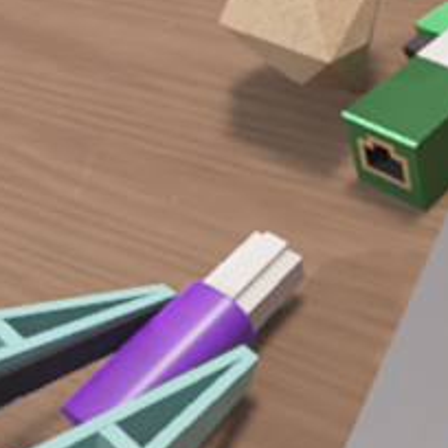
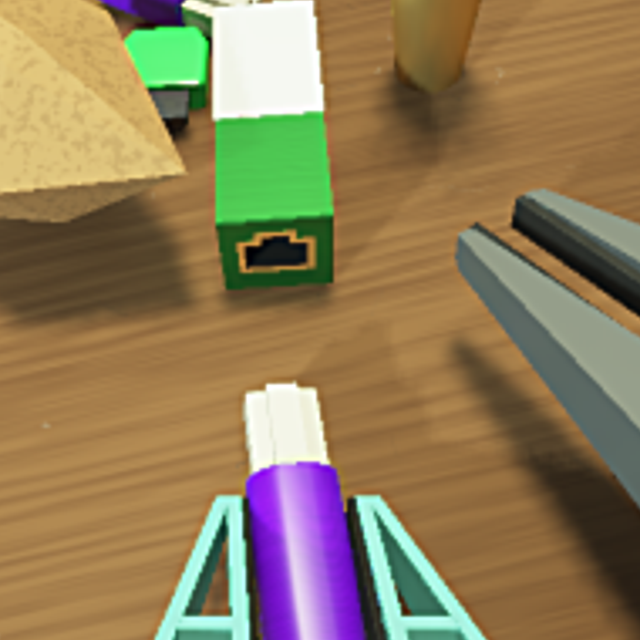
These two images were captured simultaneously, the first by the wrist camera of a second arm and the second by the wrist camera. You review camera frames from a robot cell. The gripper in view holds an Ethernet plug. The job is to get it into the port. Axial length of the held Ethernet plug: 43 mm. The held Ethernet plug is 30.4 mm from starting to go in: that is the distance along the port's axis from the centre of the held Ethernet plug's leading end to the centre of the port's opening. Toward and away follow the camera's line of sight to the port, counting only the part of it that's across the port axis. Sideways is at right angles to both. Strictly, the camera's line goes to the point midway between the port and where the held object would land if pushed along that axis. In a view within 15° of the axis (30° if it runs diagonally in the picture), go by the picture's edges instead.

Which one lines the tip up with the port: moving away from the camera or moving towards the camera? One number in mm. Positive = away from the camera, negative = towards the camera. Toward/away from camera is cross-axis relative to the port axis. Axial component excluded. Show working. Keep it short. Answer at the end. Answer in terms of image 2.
Image 2: tip at [279, 400], port at [276, 255]
Image 1: tip at [281, 254], port at [384, 163]
Let g be the gap along the axis, d the offset away from image 2's camera, and s the offset to the right in image 2
s ≈ -0.8 mm
In image 2 it looks 24.4 mm out along the axis: 0.78 g + 0.62 d = 24.4
In image 1 it looks 0.0 mm across the axis (down is positive): 0.63 d + 0.78 s = 0.0
Solving: g = 30.5 mm, d = 1.0 mm
Final answer: -1.0

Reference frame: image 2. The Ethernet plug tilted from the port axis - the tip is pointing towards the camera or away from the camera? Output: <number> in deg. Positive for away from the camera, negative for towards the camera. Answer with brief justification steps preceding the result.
Tip at [279, 400]
30 mm back along its center line: [304, 572]
If it were straight, that would be at [287, 574]
The difference has a component of 0.8 px towards the camera
At about 2.36 px/mm, that's 0.8 / 2.36 = 0.3 mm
Its rear end leans asin(0.3 / 30) = 1° that way, so its tip points away from the camera
Final answer: 1

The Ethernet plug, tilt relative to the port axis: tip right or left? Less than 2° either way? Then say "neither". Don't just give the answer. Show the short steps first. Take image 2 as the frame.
Tip at [279, 400]
30 mm back along its center line: [304, 572]
If it were straight, that would be at [287, 574]
The difference has a component of 16.9 px right
At about 6.69 px/mm, that's 16.9 / 6.69 = 2.5 mm
Its rear end leans asin(2.5 / 30) = 5° that way, so its tip points left
Final answer: left

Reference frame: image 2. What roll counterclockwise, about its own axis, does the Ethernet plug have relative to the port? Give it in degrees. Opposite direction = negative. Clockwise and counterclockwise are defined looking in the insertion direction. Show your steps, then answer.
Across its tip, its midline runs from [244, 402] to [313, 398]
Matched to the port, that would run from [244, 404] to [313, 396]
So it's rolled about 6° clockwise
Final answer: -6
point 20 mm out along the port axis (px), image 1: [320, 220]
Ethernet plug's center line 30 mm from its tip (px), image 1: [161, 374]
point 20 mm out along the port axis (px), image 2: [281, 345]
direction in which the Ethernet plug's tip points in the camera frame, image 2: [-0.08, -0.80, 0.60]
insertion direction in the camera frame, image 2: [0.01, -0.81, 0.58]
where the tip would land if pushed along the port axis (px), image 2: [272, 259]
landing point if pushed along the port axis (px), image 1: [382, 166]
